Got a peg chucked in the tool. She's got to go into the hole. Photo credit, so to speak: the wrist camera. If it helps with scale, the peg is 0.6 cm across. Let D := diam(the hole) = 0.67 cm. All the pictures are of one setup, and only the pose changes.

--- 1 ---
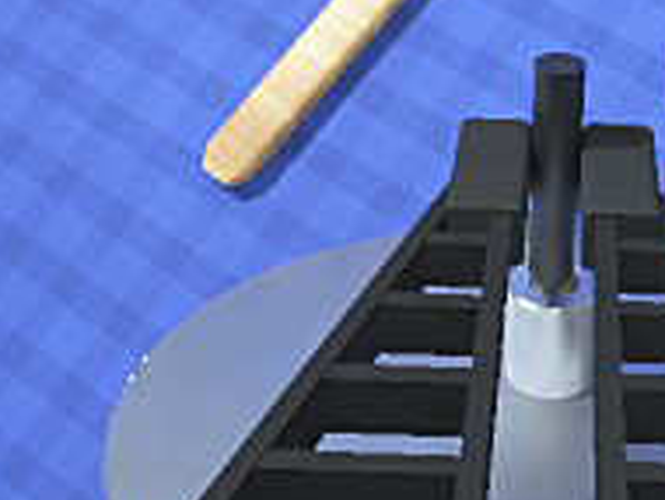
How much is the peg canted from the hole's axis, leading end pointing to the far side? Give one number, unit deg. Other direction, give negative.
3
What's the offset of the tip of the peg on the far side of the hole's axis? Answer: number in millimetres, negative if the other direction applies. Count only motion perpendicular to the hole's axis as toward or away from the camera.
-2
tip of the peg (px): (550, 291)
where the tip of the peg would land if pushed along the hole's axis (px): (550, 292)

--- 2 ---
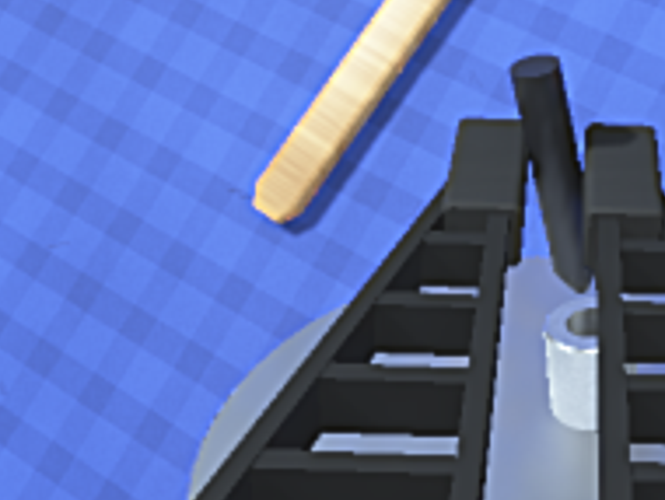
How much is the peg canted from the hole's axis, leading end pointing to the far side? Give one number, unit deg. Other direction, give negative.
0
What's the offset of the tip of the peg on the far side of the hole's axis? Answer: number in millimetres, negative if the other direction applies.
-6
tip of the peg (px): (581, 288)
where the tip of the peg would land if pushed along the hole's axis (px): (585, 352)

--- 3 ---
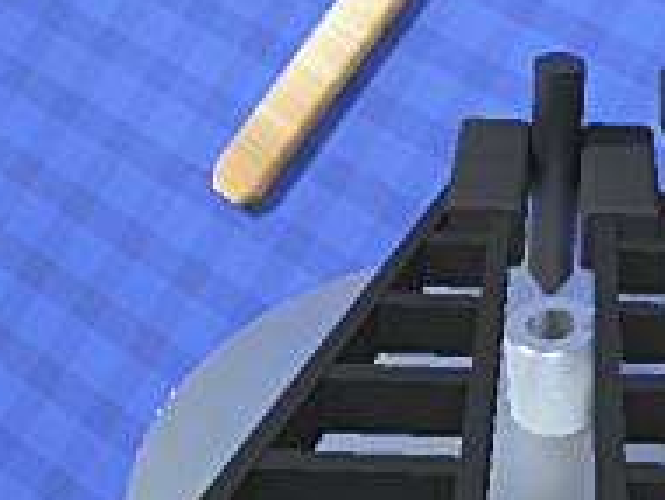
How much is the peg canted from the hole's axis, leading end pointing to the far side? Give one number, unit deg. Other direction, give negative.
-1
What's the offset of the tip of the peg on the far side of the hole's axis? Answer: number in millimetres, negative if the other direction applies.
-1
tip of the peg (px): (550, 291)
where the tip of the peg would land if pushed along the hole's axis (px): (552, 330)

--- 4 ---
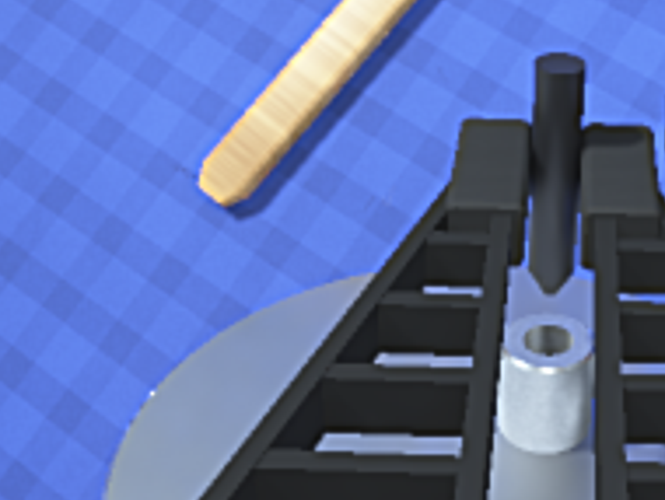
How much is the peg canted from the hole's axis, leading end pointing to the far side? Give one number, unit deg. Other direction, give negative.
0
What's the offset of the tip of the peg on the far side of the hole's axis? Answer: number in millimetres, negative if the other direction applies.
0
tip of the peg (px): (550, 291)
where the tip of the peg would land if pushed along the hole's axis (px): (548, 340)

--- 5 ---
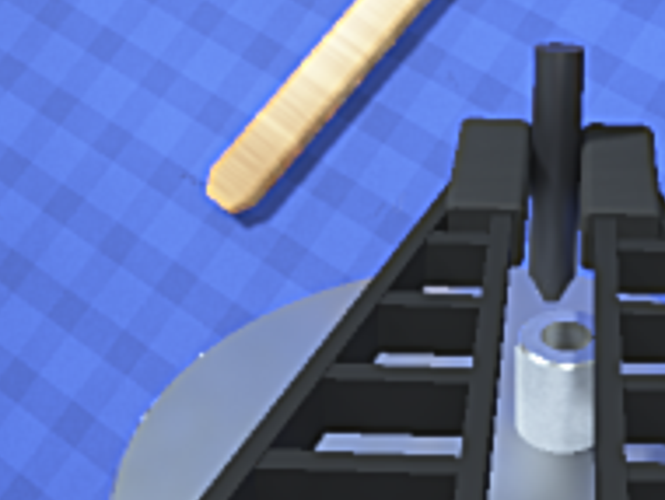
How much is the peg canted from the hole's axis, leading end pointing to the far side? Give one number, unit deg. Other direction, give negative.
-11
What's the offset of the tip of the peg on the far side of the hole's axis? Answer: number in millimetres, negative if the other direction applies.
-1
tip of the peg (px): (551, 300)
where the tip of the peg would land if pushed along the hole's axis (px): (550, 340)

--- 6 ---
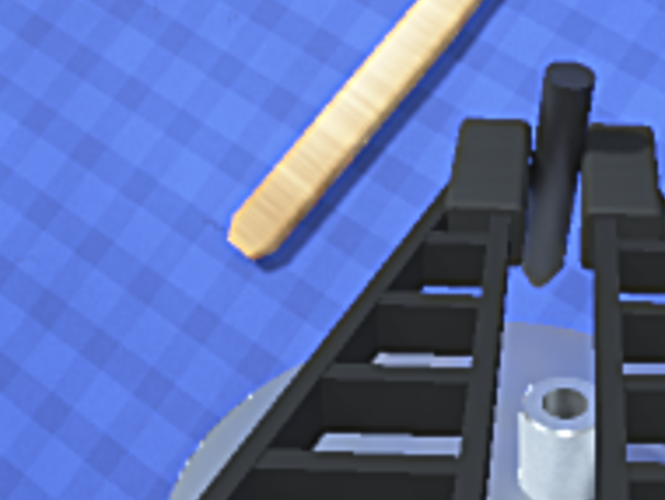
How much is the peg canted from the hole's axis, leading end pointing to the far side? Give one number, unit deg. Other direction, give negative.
7
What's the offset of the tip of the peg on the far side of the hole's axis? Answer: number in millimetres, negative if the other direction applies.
-4
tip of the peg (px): (537, 283)
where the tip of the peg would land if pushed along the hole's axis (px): (532, 419)

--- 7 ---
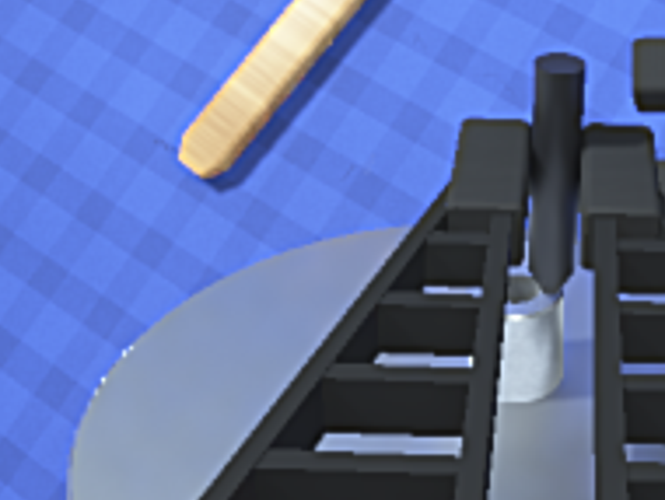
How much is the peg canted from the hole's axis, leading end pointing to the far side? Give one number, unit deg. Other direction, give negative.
0
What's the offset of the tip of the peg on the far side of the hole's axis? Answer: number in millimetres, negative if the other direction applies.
-2
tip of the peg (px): (550, 291)
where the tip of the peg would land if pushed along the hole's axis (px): (550, 297)

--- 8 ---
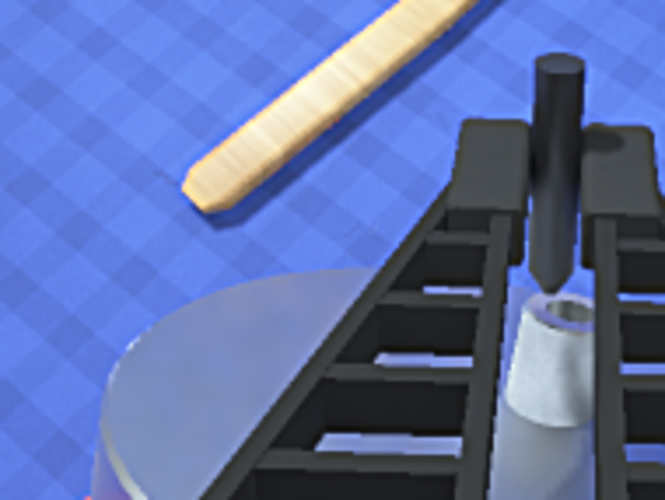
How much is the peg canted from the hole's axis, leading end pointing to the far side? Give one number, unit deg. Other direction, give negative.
12
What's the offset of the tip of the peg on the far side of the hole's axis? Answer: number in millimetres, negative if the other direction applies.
-4
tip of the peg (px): (550, 291)
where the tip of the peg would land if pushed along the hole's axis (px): (544, 319)
